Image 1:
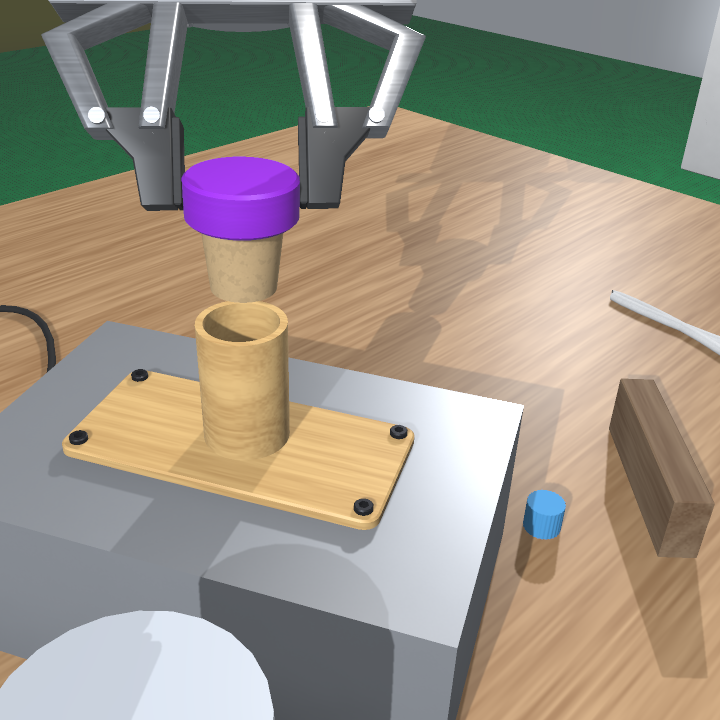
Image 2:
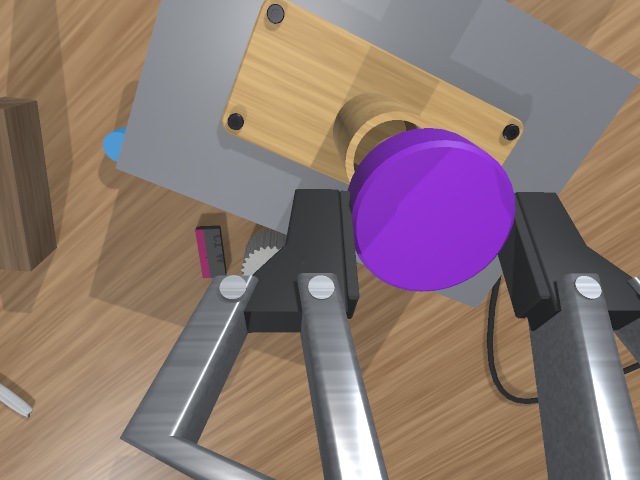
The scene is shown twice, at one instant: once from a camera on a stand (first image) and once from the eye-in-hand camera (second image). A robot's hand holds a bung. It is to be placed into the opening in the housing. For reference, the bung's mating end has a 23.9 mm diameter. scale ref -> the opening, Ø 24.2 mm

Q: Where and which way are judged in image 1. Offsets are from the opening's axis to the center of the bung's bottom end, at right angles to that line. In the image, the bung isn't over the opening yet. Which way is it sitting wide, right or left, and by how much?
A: Right, 1.3 mm
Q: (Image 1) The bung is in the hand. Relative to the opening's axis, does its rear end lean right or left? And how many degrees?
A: right, 1°
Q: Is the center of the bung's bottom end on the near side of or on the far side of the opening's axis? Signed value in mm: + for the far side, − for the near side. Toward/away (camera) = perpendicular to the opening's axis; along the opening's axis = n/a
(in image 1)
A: -0.4
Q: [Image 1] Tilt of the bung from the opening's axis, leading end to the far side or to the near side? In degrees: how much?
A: 0°
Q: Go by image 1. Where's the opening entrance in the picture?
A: (241, 321)
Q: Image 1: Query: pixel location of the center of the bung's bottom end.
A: (243, 287)
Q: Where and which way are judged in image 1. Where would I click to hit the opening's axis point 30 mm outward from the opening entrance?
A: (237, 234)
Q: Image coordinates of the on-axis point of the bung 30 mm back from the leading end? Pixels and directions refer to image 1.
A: (241, 194)
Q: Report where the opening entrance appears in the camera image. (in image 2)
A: (393, 161)
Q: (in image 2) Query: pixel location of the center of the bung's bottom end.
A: (398, 171)
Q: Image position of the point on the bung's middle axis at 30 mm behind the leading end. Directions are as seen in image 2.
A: (426, 213)
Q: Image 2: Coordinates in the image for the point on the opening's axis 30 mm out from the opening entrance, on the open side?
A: (419, 194)
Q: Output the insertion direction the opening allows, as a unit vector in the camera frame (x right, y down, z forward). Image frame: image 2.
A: [-0.04, -0.43, 0.90]
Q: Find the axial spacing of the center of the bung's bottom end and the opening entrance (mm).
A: 12.5 mm
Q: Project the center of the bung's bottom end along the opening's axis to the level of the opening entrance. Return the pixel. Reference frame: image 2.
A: (389, 159)
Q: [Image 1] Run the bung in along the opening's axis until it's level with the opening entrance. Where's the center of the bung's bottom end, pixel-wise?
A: (245, 322)
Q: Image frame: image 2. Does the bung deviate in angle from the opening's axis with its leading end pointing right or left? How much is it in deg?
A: right, 1°
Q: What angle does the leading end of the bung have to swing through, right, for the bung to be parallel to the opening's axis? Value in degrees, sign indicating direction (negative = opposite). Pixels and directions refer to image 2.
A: -1
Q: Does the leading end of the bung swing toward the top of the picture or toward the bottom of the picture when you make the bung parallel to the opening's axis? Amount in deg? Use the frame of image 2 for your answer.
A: 0°
